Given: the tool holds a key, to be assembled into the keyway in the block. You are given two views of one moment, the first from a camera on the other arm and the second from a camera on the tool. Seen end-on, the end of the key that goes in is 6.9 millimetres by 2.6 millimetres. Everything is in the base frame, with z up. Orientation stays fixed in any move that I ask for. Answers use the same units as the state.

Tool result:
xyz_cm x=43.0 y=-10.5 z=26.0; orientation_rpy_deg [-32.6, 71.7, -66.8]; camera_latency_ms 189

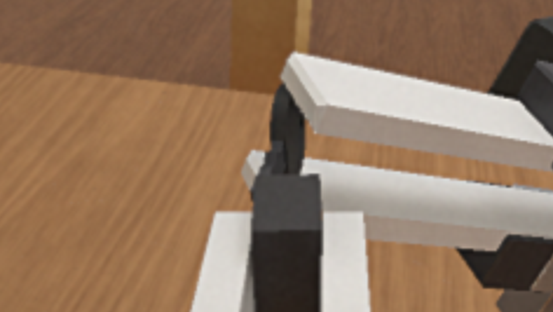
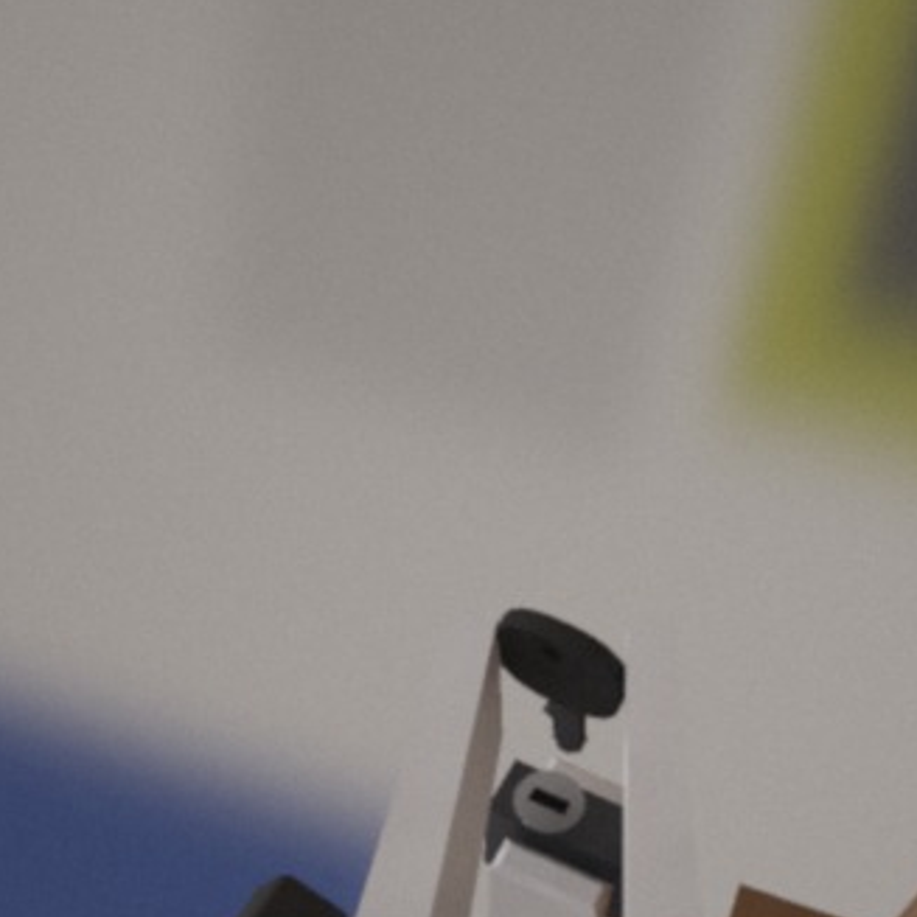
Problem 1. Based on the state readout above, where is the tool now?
x=43.0 y=-10.5 z=26.0
